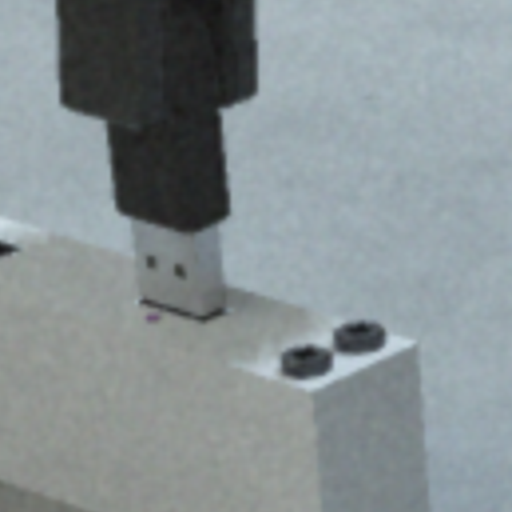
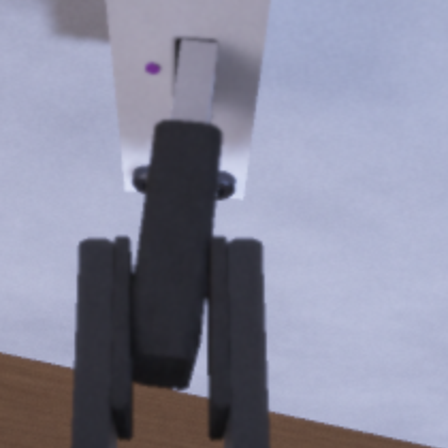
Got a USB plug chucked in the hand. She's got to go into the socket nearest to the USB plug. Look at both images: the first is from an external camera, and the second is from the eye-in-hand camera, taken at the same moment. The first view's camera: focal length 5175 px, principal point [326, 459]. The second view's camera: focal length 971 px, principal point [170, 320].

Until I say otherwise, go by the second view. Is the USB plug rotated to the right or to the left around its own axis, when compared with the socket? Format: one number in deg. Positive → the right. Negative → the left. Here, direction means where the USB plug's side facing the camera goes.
0.3
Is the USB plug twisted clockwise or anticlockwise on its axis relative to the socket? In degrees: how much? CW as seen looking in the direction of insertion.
Clockwise, 0.3°
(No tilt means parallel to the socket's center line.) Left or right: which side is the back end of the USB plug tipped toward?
Left
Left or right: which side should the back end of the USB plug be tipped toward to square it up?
Right
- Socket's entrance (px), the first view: [183, 306]
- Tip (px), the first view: [183, 302]
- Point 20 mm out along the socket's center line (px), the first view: [169, 158]
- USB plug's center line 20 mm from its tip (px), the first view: [167, 155]
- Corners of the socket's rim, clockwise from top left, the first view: [136, 302], [163, 290], [230, 310], [203, 322]
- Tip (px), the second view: [198, 68]
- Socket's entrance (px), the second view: [193, 69]
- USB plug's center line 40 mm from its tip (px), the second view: [161, 371]
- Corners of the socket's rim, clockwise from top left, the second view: [174, 38], [214, 40], [211, 98], [174, 96]
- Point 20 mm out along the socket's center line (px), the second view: [180, 211]
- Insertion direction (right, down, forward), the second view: [0.09, -0.93, 0.35]
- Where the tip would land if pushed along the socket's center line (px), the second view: [198, 67]
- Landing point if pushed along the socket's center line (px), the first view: [183, 304]
